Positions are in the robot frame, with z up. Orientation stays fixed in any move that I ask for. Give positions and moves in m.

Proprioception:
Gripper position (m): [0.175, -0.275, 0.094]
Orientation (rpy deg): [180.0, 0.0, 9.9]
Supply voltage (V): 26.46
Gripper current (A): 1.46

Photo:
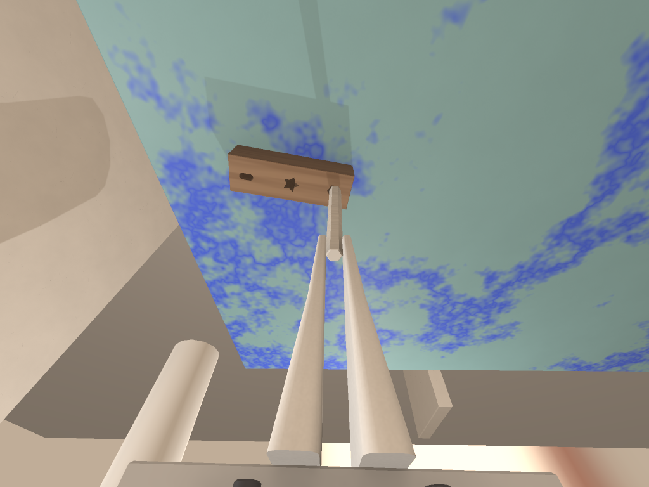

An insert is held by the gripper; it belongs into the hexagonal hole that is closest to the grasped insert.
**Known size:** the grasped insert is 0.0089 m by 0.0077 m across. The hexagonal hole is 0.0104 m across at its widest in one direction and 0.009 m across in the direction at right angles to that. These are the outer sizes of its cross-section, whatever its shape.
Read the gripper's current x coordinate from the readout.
0.175 m
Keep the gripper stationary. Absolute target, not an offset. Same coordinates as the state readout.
[0.175, -0.275, 0.094]
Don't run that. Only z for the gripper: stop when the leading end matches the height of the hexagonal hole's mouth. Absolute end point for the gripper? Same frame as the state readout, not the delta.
[0.175, -0.275, 0.093]
